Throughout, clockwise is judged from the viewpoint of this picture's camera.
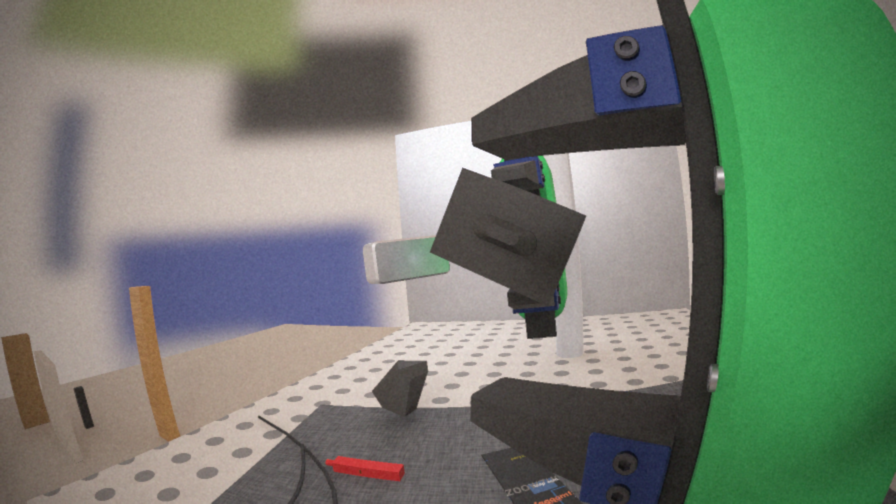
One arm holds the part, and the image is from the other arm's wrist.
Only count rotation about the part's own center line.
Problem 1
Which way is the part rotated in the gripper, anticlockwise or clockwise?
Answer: clockwise
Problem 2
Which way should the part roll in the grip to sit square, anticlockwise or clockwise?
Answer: anticlockwise
